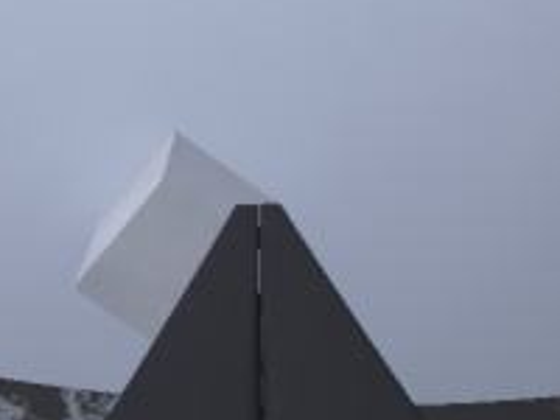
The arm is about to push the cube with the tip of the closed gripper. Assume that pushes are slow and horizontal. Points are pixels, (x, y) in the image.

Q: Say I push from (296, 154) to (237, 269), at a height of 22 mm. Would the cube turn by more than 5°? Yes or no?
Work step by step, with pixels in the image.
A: In the image, it goes mostly down.
The center of mass is at (185, 246).
The push's line passes right of the center of mass.
Pushing down, right of the center of mass, turns it clockwise.
Answer: Yes
